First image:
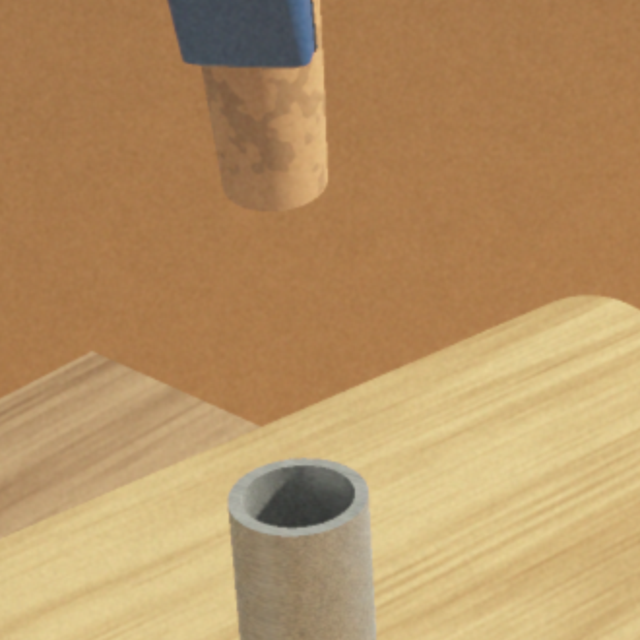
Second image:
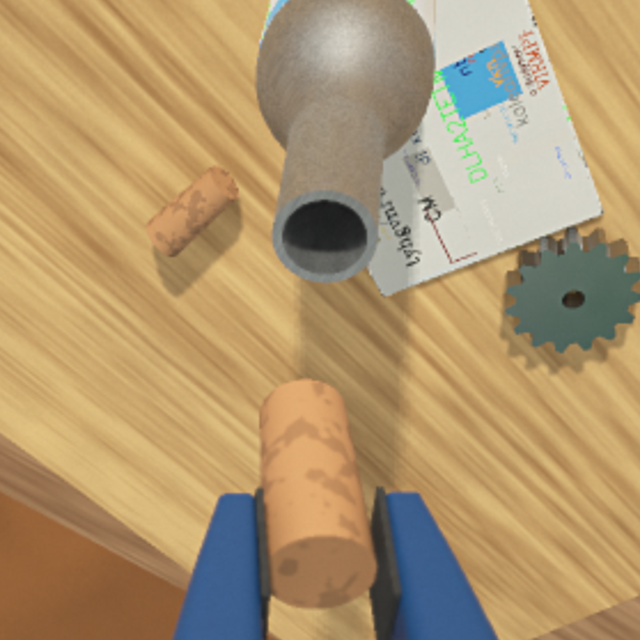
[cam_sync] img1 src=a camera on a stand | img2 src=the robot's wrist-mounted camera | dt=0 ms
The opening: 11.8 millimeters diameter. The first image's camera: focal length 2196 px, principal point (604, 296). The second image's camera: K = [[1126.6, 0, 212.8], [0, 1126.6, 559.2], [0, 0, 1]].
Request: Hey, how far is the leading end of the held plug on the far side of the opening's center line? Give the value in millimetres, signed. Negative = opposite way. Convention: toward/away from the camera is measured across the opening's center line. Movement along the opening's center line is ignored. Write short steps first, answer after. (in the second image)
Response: The second image: leading end at (302, 413), opening at (324, 238)
The first image: leading end at (275, 181), opening at (298, 496)
Let g be the gap along the axis, d the offset away from the second image's camera, and s the offset to the right in the second image
s ≈ -0.1 mm
In the second image it looks 19.8 mm out along the axis: 0.55 g + 0.84 d = 19.8
In the first image it looks 30.2 mm out along the axis: 0.84 g + 0.13 d - 0.53 s = 30.2
Solving: g = 35.9 mm, d = 0.1 mm
=> 0.1
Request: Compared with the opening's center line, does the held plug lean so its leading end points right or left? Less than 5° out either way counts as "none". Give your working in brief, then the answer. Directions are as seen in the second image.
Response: Leading end at (302, 413)
20 mm back along its center line: (316, 540)
If it were straight, that would be at (286, 539)
The difference has a component of 29.2 px right
At about 9.52 px/mm, that's 29.2 / 9.52 = 3.1 mm
Its tail end leans asin(3.1 / 20) = 9° that way, so its leading end points left
=> Left
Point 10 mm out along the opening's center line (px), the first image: (292, 413)
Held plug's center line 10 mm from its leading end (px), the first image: (265, 93)
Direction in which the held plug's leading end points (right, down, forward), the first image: [0.00, 0.80, 0.61]
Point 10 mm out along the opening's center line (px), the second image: (319, 281)
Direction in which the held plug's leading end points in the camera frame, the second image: [-0.02, -0.76, 0.65]
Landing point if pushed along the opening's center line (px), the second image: (323, 238)
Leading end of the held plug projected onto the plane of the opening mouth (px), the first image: (297, 495)
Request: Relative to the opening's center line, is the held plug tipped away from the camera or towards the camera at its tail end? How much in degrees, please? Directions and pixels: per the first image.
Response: Towards, 9°
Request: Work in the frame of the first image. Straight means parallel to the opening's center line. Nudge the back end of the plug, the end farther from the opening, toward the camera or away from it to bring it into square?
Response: Away from it
